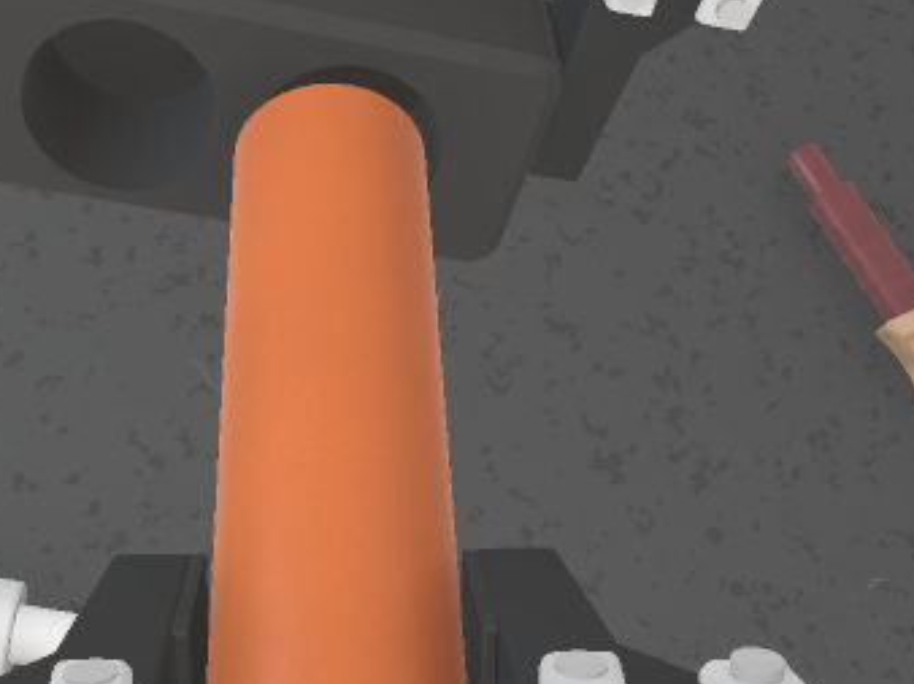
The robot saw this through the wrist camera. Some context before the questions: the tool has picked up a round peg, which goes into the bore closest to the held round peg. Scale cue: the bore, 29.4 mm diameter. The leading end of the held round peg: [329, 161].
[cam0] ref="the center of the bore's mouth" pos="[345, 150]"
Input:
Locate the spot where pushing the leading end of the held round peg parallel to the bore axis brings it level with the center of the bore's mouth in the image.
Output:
[329, 145]
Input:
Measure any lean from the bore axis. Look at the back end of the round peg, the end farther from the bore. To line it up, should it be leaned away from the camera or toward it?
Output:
Toward it
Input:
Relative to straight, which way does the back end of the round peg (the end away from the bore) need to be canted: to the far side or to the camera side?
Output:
Camera side
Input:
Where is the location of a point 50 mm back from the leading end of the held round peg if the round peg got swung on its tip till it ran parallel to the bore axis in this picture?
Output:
[331, 397]
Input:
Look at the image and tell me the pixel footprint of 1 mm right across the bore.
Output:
6.5
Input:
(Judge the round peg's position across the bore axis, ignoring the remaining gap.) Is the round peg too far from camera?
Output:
No
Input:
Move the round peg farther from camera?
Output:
Yes
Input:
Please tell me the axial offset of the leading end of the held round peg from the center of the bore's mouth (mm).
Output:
4.3 mm
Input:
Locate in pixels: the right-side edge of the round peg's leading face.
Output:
[424, 159]
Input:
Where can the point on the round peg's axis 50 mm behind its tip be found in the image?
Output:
[332, 425]
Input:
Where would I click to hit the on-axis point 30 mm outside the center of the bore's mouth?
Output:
[348, 277]
